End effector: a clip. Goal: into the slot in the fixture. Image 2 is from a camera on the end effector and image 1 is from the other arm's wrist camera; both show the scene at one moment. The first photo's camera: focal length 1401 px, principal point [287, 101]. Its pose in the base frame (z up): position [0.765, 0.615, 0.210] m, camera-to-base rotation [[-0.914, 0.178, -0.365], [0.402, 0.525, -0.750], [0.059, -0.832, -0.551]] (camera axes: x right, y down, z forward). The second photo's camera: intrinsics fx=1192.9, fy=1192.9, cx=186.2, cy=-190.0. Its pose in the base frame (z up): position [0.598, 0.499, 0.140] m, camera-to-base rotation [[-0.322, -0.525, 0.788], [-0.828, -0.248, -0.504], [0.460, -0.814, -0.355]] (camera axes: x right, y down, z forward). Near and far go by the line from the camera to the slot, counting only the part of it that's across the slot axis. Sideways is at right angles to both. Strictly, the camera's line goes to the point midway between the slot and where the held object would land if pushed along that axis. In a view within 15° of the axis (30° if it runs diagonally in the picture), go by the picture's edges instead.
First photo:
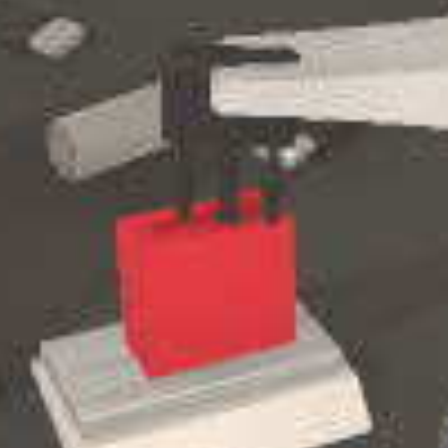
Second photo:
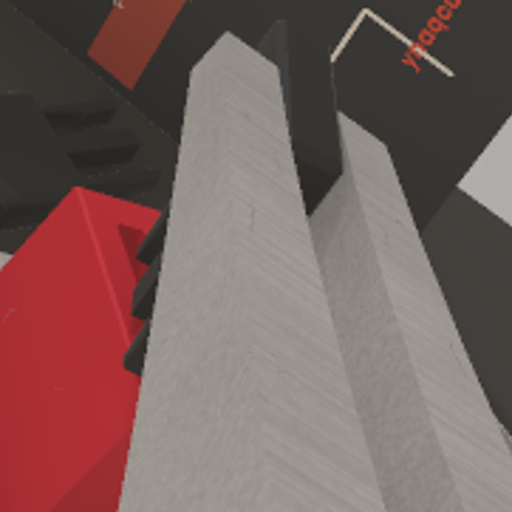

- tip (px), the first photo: [228, 217]
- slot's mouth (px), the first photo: [204, 218]
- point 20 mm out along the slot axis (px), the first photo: [199, 125]
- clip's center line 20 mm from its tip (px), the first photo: [229, 131]
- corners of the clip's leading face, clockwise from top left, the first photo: [180, 208], [277, 212], [276, 226], [178, 222]
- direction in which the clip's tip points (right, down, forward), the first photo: [-0.04, 0.85, 0.52]
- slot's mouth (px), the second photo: [156, 297]
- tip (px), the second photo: [147, 312]
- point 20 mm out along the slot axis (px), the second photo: [259, 189]
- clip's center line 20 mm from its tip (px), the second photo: [232, 194]
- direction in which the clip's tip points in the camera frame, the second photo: [-0.49, 0.81, 0.33]
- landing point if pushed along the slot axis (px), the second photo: [142, 318]
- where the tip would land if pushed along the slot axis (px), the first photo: [228, 222]

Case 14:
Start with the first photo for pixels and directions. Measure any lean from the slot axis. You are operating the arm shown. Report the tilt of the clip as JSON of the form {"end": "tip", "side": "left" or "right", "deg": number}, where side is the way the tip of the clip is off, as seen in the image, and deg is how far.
{"end": "tip", "side": "left", "deg": 3}

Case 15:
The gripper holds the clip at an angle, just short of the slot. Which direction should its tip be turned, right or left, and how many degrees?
Right, 3 degrees

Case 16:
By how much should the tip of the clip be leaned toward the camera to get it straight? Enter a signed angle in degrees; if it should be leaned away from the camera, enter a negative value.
9°

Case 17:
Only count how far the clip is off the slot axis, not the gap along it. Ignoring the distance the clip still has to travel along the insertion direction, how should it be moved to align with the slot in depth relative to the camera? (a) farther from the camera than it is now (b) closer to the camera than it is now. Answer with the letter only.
a

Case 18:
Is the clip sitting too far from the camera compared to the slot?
No

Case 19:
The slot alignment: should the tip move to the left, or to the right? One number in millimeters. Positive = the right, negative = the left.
-4.7

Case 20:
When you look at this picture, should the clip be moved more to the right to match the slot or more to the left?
left

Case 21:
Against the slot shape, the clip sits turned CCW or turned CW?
CW

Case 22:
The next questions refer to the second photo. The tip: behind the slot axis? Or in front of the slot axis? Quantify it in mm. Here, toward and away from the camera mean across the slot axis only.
5.3 mm in front

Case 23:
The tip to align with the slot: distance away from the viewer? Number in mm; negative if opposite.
5.3
